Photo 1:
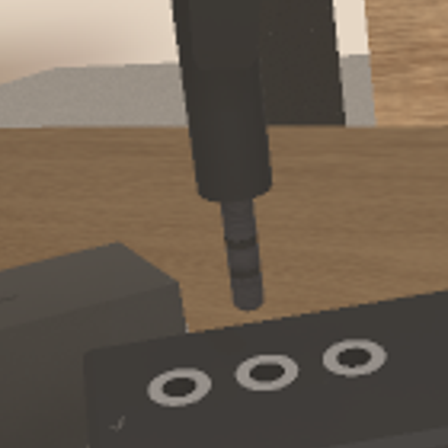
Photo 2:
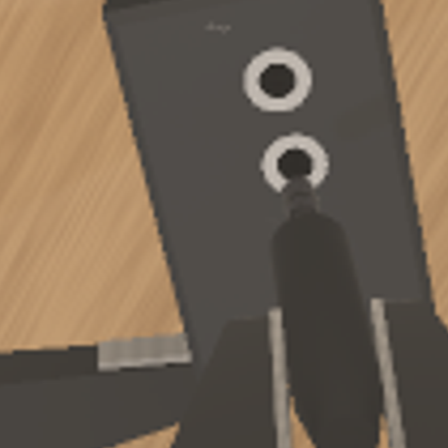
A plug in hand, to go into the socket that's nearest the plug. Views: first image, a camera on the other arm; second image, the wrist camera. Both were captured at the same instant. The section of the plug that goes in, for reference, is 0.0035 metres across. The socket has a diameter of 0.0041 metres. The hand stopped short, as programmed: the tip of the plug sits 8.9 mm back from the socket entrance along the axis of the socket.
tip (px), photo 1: (249, 305)
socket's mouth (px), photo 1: (267, 372)
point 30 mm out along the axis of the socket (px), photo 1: (238, 123)
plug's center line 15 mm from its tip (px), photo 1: (233, 177)
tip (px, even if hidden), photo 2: (298, 189)
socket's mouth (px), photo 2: (295, 164)
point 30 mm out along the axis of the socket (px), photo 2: (306, 294)
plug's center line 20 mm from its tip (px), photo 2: (315, 277)
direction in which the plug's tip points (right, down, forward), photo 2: [-0.04, -0.49, 0.87]
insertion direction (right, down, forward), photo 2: [0.01, -0.49, 0.87]
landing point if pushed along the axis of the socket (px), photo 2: (295, 155)
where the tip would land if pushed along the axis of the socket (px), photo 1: (257, 373)

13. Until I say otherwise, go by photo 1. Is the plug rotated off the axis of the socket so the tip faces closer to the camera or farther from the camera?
closer

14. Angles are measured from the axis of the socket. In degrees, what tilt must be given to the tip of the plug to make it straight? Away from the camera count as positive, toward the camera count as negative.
+3°

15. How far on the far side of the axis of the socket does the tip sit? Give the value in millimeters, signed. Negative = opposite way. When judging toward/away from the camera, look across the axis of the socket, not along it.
0.1

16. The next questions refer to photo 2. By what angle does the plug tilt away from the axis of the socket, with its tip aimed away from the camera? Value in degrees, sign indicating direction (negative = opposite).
0
